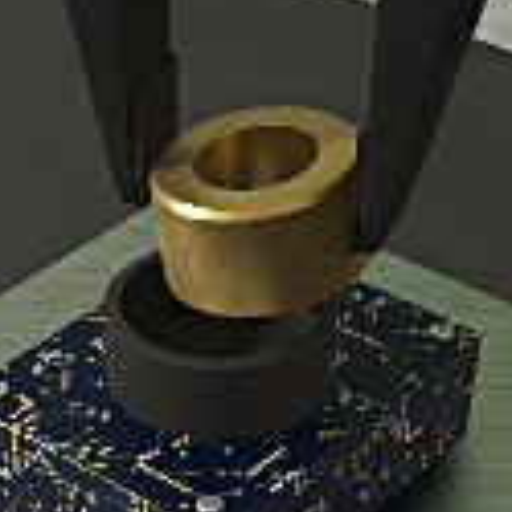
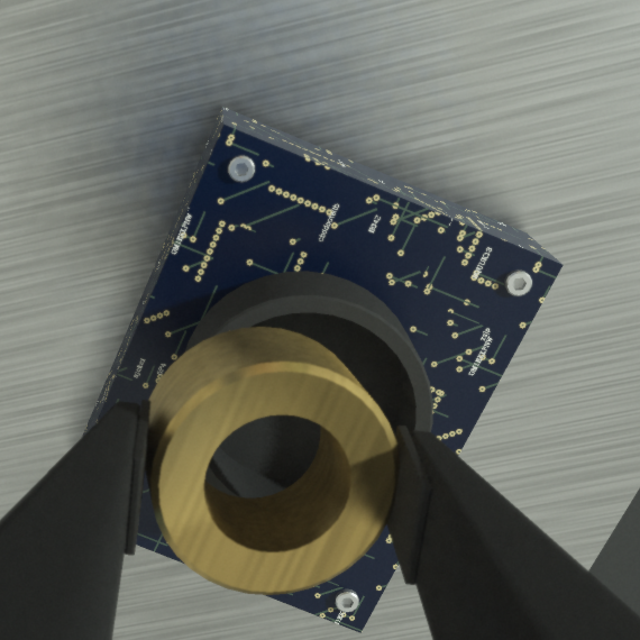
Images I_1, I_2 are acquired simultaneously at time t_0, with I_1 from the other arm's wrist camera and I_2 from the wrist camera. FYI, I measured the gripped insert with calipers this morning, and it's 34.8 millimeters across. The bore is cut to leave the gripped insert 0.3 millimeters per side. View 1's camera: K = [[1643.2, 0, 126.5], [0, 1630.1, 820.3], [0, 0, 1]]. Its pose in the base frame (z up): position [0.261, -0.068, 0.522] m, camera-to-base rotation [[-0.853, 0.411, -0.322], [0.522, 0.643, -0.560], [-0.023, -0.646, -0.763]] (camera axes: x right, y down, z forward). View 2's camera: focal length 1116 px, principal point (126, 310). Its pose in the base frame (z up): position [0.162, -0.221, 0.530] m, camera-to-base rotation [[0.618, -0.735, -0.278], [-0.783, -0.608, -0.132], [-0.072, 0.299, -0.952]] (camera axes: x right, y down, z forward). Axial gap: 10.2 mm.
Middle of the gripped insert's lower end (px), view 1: (267, 257)
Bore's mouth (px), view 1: (220, 300)
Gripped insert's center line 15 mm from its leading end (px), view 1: (257, 174)
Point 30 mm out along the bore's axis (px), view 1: (224, 134)
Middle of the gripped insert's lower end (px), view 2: (254, 436)
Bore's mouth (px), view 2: (304, 417)
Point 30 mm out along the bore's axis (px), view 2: (322, 504)
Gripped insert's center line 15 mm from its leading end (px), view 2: (273, 476)
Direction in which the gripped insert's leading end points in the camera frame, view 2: [-0.07, -0.26, 0.96]
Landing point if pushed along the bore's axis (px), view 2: (252, 410)
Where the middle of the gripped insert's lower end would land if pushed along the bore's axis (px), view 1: (264, 311)
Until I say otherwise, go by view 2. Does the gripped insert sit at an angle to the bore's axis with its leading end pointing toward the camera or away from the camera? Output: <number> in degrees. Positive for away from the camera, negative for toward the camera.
+1
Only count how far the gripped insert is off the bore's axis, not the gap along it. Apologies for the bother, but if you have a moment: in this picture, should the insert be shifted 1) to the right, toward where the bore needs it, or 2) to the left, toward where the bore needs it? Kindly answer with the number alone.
1
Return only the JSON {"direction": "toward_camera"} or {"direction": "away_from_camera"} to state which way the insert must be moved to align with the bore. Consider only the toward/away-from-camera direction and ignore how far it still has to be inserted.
{"direction": "away_from_camera"}
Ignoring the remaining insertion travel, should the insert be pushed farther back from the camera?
Yes.
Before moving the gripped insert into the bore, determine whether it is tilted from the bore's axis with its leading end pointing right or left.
Left
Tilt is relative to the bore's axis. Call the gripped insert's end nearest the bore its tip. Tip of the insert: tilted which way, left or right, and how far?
8° to the left
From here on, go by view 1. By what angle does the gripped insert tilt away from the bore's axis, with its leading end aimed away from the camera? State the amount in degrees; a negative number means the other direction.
0
